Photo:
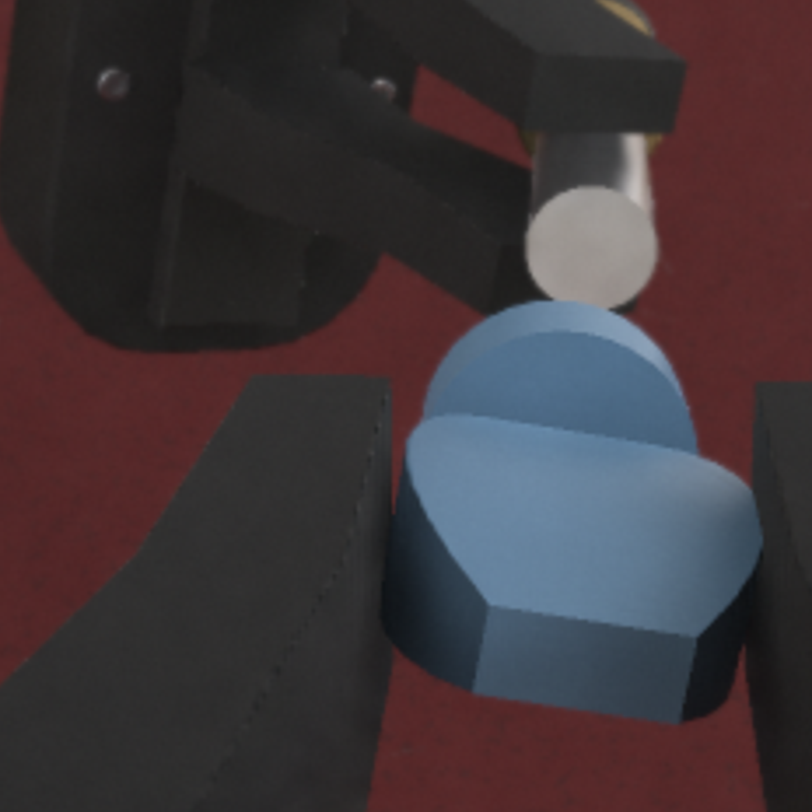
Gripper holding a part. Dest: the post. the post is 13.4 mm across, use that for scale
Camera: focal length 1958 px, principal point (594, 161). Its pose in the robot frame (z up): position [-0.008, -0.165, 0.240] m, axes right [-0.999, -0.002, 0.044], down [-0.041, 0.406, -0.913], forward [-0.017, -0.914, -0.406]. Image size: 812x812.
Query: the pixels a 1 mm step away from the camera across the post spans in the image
9.3

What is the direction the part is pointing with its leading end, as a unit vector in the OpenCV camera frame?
[-0.06, -0.19, 0.98]

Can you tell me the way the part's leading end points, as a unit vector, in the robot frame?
[0.05, -0.97, -0.22]

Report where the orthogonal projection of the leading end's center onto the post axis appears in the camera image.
(594, 474)

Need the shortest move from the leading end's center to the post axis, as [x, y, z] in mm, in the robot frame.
[-3.2, 0.6, -3.8]

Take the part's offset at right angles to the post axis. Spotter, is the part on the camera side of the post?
Yes

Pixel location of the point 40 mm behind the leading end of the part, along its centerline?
(584, 663)

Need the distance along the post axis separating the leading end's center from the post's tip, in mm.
54.7 mm

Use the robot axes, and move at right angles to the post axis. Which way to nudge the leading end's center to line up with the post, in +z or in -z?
-z

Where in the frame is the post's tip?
(591, 249)

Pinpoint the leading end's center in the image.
(554, 426)

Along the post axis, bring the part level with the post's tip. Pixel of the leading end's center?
(562, 212)

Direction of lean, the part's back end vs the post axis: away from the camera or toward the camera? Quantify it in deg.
Toward, 4°

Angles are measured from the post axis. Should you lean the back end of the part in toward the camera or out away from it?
away

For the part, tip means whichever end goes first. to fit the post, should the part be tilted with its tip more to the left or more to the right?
right

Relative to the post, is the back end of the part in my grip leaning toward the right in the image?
Yes

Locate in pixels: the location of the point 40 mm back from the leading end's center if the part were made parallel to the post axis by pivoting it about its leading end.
(543, 714)
